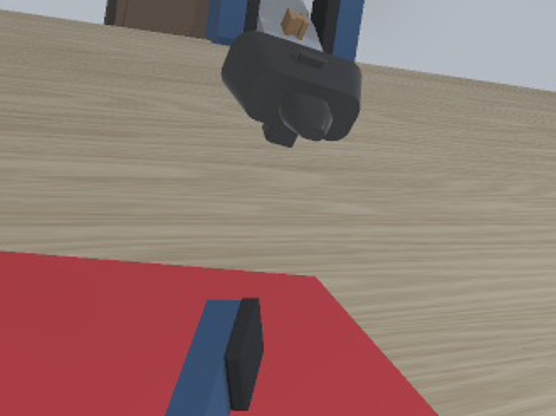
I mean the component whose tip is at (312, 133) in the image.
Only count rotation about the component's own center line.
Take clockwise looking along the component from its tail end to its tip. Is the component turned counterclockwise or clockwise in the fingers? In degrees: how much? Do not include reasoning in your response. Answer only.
Counterclockwise, 6 degrees
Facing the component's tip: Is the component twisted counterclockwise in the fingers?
No
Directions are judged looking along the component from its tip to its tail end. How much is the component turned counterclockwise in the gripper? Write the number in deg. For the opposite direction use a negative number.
-6
